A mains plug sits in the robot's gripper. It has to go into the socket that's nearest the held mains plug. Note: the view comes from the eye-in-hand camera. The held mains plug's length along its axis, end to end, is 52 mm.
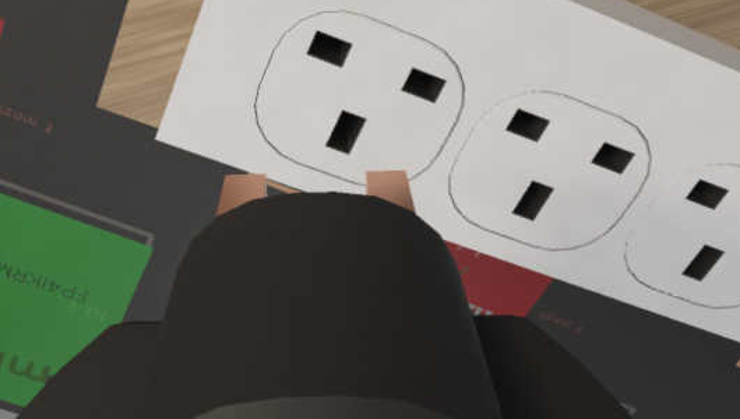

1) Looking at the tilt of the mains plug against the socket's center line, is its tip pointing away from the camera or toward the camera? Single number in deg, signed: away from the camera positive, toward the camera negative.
+1
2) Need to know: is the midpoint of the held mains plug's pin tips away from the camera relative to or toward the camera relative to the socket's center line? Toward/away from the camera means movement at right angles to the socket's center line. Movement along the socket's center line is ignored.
away
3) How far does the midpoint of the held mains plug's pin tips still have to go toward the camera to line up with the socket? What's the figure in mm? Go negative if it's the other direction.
+2.7
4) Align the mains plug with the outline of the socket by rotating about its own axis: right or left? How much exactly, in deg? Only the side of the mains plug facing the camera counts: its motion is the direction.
right, 24°
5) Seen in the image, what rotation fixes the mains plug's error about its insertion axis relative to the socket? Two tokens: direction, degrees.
clockwise 24
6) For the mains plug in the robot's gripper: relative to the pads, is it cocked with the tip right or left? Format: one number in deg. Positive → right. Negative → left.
-1
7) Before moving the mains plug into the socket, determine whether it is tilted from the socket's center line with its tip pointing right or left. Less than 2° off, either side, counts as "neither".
neither
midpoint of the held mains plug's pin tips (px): (317, 231)
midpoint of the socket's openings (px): (359, 104)
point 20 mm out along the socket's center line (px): (364, 150)
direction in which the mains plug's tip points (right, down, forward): [-0.01, -0.40, 0.92]
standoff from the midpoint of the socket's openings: 40.9 mm
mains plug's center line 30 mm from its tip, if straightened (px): (315, 379)
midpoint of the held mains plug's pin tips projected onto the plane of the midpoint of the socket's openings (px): (319, 117)
